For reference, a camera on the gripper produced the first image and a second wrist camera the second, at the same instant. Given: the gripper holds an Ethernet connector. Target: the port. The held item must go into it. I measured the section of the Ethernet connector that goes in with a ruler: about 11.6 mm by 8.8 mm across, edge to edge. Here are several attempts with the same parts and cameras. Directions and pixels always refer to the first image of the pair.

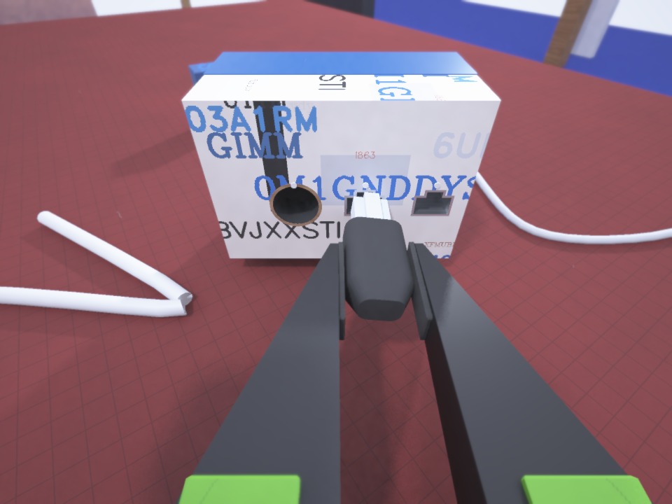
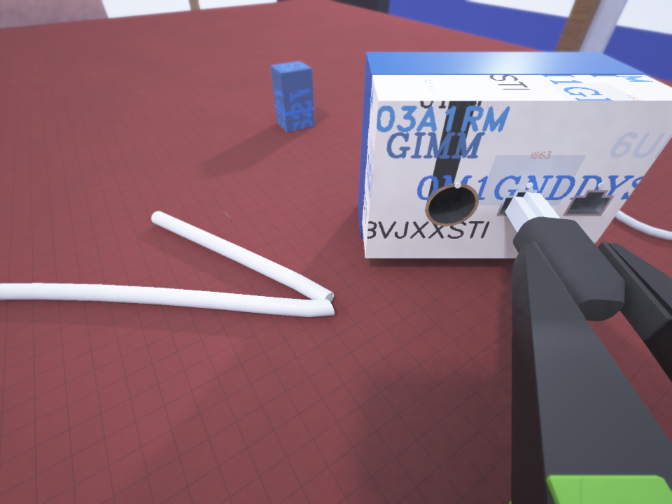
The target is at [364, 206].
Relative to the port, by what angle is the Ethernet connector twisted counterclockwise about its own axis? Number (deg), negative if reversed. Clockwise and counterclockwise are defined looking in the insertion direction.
-7
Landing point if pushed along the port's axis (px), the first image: [368, 205]

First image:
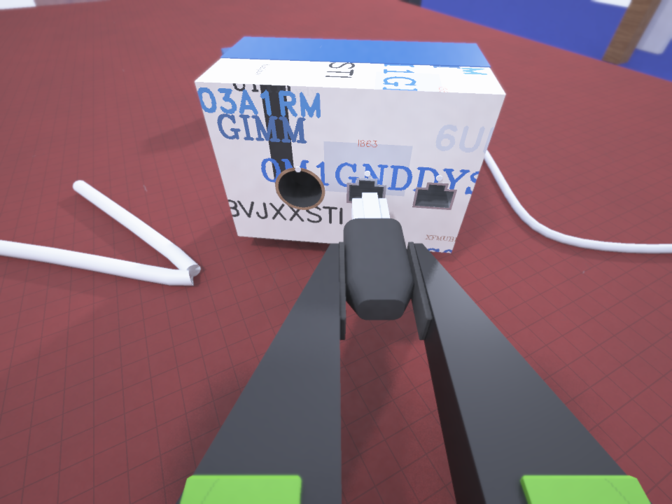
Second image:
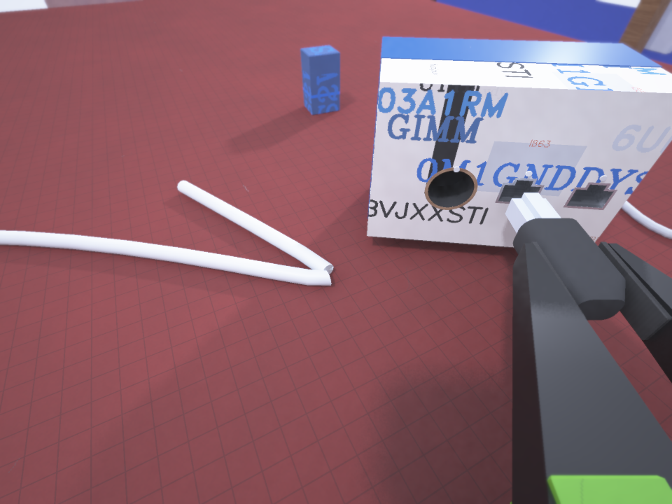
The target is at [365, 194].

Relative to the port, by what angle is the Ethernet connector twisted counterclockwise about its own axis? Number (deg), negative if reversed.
0
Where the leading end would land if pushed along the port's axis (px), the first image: [369, 197]

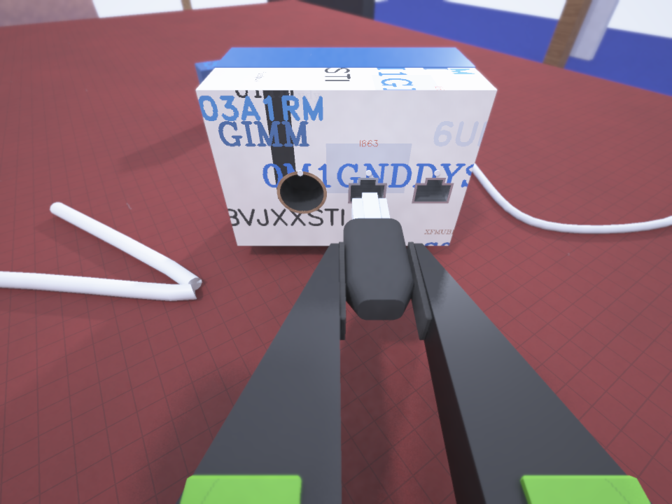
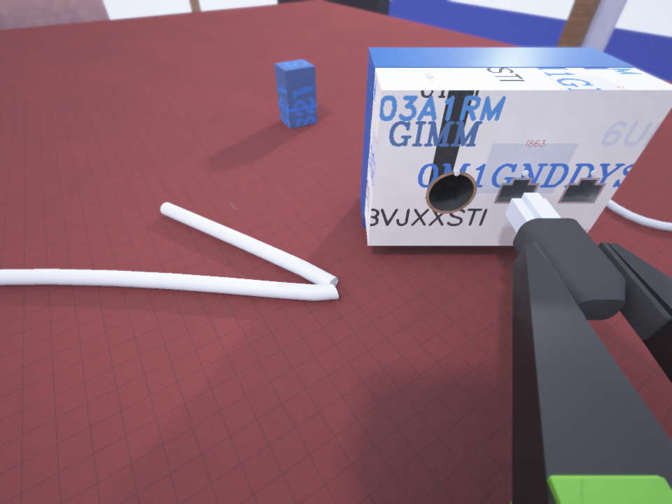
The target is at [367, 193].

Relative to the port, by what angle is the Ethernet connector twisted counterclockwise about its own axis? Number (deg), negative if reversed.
0
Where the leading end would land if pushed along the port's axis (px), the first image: [367, 193]

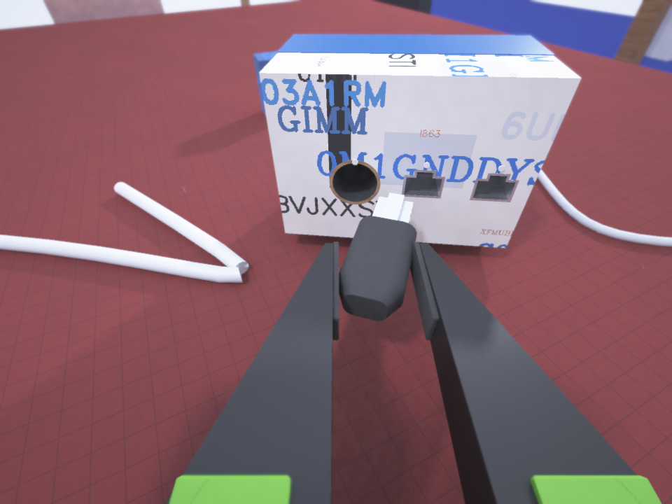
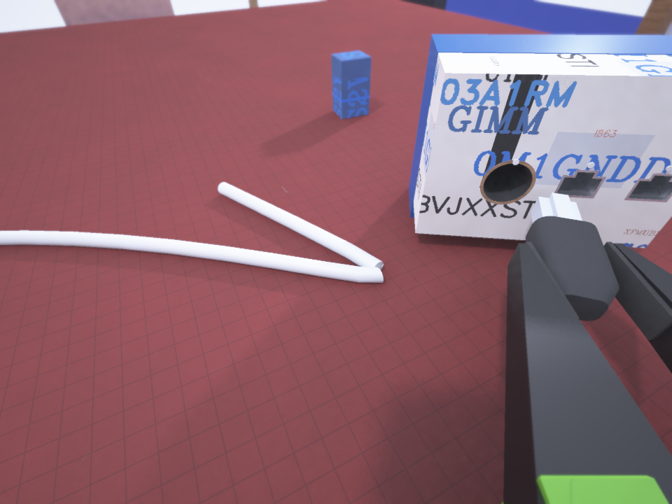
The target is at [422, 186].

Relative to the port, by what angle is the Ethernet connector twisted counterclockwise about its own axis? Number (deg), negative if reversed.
-1
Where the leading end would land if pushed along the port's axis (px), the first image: [395, 195]

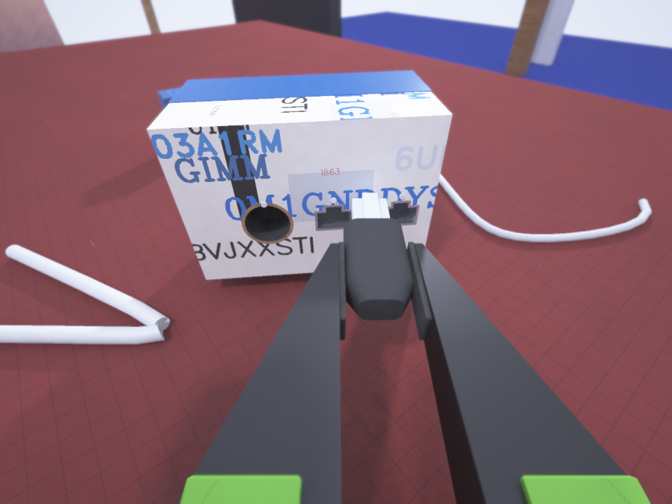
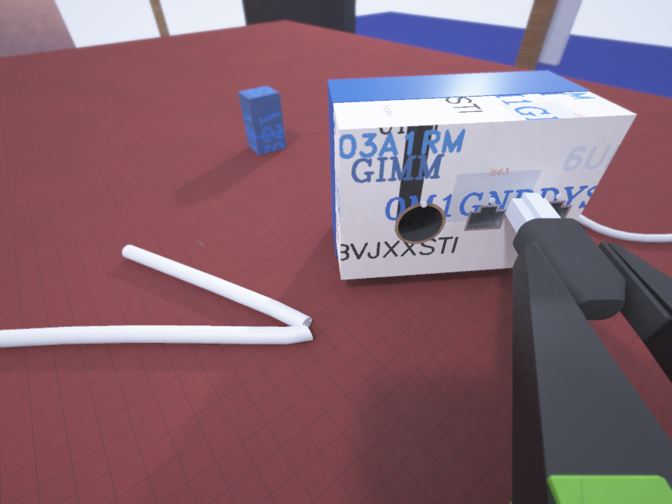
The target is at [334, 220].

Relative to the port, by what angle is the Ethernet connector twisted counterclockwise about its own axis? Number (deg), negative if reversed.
-1
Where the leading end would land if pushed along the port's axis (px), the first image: [368, 204]

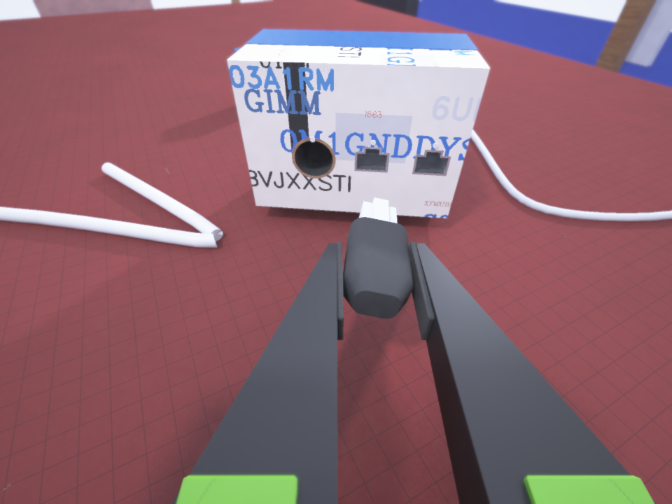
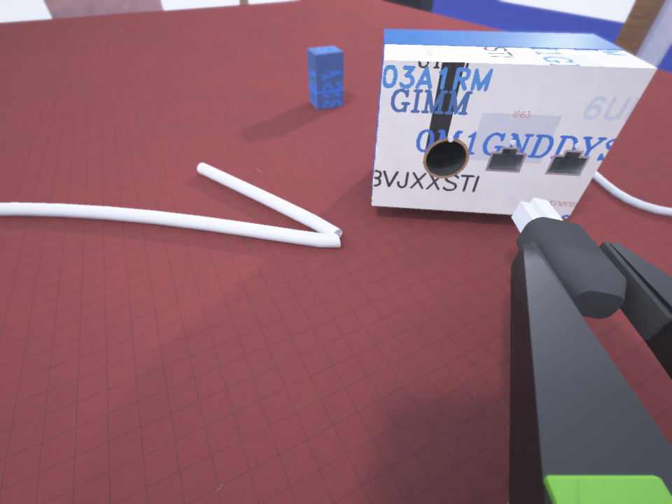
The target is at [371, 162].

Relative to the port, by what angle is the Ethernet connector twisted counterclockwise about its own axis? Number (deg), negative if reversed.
-9
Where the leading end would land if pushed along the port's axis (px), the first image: [378, 170]
